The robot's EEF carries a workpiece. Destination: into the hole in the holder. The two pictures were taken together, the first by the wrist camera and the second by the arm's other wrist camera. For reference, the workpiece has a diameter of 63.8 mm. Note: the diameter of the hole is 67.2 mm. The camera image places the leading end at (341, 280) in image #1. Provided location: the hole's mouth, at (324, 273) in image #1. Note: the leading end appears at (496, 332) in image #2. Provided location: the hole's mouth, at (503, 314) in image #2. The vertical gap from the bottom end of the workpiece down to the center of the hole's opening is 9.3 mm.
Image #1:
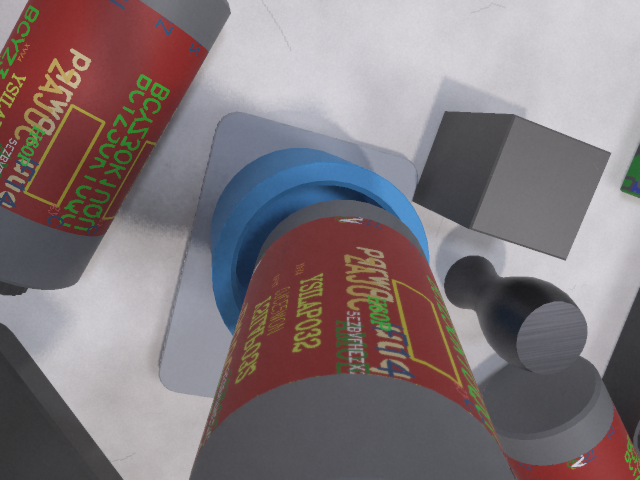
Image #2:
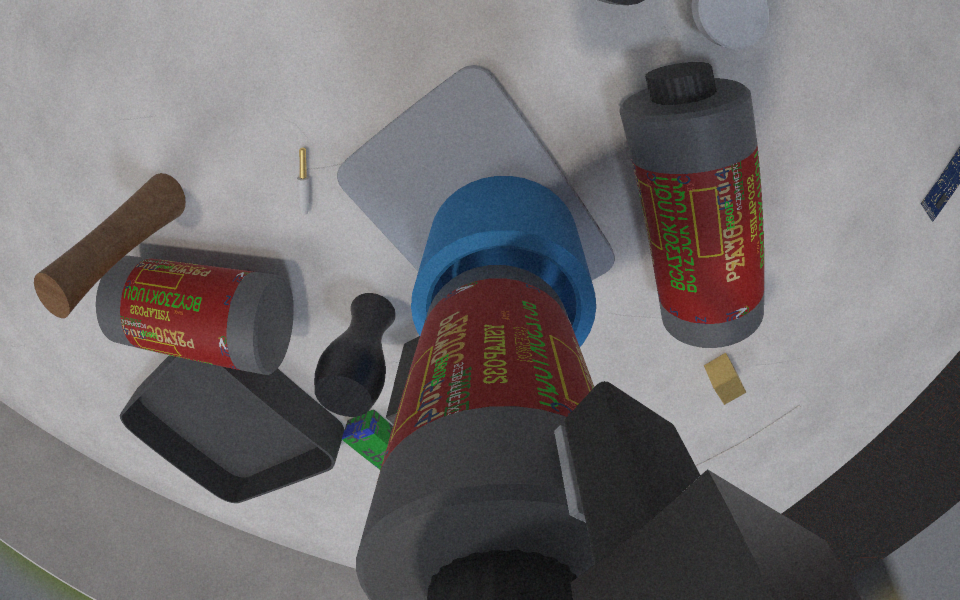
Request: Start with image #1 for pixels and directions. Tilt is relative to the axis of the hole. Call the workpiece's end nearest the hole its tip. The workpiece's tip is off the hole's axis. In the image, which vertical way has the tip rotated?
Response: Up

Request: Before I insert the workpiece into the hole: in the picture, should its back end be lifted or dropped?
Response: Lifted

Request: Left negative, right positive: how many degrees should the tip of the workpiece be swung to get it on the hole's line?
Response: -12.0°

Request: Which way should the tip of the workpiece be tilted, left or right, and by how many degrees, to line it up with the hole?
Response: Left, 12.0 degrees

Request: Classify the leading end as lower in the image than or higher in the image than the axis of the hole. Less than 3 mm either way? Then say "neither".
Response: neither

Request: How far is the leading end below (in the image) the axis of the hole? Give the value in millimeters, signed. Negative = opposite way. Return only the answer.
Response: 0.4
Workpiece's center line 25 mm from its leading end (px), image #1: (342, 313)
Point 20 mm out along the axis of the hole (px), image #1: (336, 289)
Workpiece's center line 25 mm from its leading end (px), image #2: (497, 359)
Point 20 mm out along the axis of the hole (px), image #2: (503, 342)
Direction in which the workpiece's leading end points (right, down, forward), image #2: [0.02, -0.36, 0.93]
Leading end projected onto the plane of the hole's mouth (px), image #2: (497, 319)
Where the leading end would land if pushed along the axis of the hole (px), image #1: (335, 273)

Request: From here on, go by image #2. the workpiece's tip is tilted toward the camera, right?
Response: no

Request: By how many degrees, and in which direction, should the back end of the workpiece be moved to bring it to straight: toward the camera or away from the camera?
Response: 14.1°, away from the camera
